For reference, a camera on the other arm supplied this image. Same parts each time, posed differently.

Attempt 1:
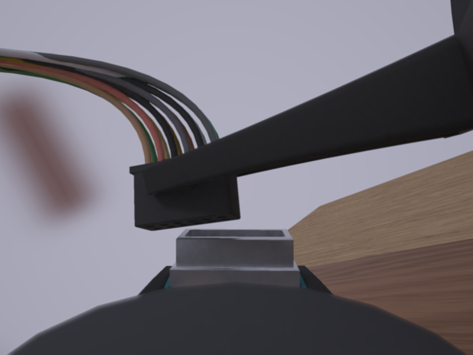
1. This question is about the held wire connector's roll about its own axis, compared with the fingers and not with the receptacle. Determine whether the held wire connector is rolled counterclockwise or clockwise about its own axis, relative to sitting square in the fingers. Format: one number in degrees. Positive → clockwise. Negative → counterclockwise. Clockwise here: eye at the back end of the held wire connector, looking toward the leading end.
-12

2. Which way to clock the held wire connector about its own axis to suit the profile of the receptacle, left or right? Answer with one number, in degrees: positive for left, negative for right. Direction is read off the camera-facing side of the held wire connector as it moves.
-13

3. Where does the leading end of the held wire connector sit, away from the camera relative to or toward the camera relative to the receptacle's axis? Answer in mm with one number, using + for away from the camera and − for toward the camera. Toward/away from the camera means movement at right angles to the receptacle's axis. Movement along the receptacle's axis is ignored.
-5

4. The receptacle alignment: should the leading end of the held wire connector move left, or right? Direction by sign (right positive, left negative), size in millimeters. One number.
13

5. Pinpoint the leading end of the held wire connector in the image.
(188, 223)

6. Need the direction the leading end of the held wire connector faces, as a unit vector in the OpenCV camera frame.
[0.09, 0.96, -0.27]

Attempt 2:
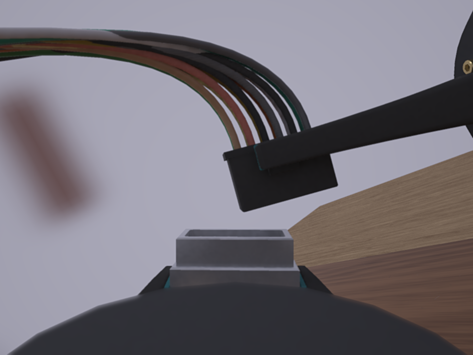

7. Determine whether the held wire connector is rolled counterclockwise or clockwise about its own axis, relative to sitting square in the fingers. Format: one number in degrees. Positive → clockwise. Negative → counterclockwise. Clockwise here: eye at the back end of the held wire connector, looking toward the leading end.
-1

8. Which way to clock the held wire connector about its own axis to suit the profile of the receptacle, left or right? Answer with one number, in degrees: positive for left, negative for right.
6

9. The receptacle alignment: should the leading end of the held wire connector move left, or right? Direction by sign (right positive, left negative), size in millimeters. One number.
-15

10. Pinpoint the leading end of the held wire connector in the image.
(287, 198)

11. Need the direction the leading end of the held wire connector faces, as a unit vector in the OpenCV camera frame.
[0.26, 0.96, 0.03]

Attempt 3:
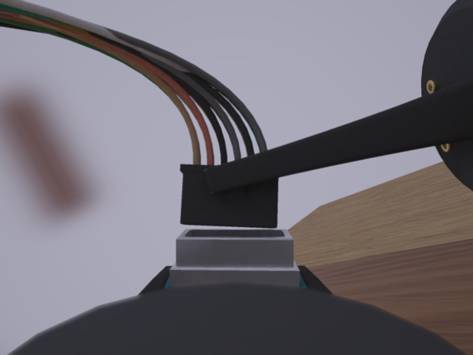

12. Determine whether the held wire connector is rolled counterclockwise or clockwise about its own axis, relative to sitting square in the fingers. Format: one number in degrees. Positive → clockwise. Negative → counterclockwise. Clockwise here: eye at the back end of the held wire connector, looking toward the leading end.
0

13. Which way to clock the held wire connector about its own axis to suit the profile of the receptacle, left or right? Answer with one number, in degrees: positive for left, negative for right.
1

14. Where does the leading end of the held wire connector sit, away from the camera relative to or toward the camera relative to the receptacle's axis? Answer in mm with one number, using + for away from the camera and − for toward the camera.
2

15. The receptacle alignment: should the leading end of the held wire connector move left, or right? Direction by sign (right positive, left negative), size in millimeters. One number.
2

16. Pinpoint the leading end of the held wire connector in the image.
(228, 226)

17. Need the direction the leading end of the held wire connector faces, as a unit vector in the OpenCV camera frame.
[-0.04, 0.99, -0.13]

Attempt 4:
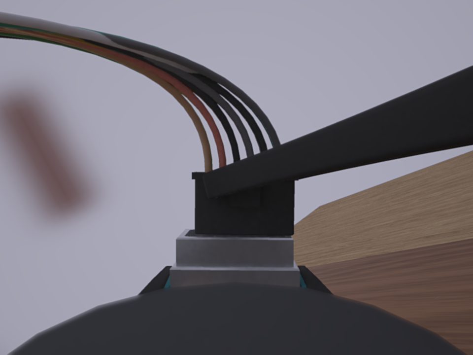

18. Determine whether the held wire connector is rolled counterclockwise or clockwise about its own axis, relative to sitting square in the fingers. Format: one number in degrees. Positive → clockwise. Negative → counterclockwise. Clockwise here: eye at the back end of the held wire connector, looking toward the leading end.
-25

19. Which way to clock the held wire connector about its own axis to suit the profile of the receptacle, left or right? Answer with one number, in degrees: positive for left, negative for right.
1

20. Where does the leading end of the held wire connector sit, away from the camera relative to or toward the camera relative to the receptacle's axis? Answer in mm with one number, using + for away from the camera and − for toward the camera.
0

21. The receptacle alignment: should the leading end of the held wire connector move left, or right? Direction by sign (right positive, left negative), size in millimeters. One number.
-3

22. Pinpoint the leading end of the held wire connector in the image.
(243, 231)

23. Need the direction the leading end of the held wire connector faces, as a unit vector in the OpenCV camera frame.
[-0.01, 1.00, 0.04]

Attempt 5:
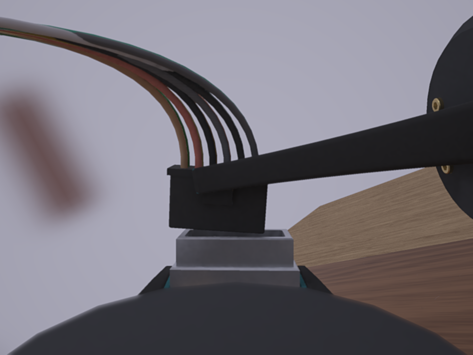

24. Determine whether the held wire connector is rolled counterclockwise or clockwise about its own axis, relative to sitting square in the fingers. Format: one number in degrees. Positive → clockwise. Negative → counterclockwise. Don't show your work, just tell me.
0

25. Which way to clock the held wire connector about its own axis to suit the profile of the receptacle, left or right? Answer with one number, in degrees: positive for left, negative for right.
0

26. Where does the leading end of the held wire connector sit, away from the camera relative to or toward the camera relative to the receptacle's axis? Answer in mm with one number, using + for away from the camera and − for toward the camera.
4

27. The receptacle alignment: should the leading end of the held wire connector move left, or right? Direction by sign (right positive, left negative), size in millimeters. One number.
5

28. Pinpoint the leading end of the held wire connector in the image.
(217, 226)

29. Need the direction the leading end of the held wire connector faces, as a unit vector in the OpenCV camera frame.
[-0.05, 0.99, 0.14]

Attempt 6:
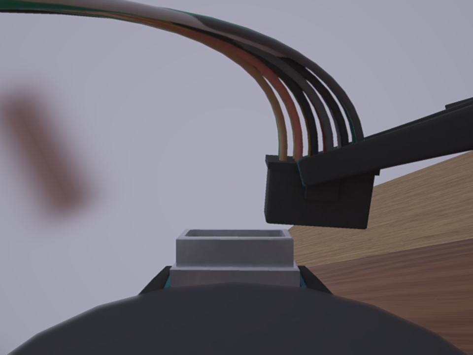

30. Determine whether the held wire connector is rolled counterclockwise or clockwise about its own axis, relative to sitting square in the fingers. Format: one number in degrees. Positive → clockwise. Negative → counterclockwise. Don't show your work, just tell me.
0

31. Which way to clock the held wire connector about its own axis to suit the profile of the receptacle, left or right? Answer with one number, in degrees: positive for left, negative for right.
1

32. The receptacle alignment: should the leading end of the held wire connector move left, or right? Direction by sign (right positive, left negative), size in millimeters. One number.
-23

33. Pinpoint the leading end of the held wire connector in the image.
(313, 220)

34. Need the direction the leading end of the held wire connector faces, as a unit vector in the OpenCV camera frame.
[-0.06, 0.97, 0.24]

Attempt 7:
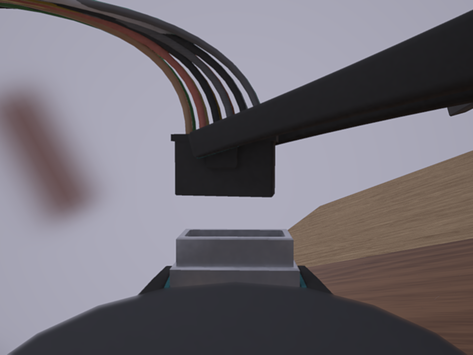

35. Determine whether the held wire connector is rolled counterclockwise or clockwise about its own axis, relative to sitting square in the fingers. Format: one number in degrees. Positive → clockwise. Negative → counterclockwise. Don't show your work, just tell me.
-9

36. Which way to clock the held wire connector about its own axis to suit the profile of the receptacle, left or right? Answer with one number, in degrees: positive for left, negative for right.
-8

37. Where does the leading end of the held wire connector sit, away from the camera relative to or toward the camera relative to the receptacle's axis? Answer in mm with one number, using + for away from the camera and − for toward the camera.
0

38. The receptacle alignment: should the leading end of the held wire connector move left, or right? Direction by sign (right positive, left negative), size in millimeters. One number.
3

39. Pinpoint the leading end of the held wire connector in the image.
(225, 194)

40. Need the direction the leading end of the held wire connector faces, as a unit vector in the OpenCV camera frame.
[0.00, 1.00, 0.06]

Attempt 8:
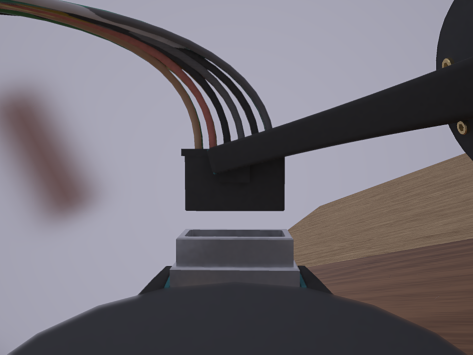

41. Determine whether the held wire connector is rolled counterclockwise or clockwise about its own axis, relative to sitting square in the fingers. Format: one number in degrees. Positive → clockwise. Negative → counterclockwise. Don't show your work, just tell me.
0

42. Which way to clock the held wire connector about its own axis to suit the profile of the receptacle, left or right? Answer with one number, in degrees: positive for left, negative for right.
0

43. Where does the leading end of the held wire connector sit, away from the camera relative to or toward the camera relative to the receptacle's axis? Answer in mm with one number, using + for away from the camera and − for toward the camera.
0

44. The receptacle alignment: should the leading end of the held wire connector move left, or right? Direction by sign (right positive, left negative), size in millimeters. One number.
0

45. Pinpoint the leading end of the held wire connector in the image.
(235, 209)

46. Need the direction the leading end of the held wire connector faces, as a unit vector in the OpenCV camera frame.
[0.00, 1.00, 0.05]
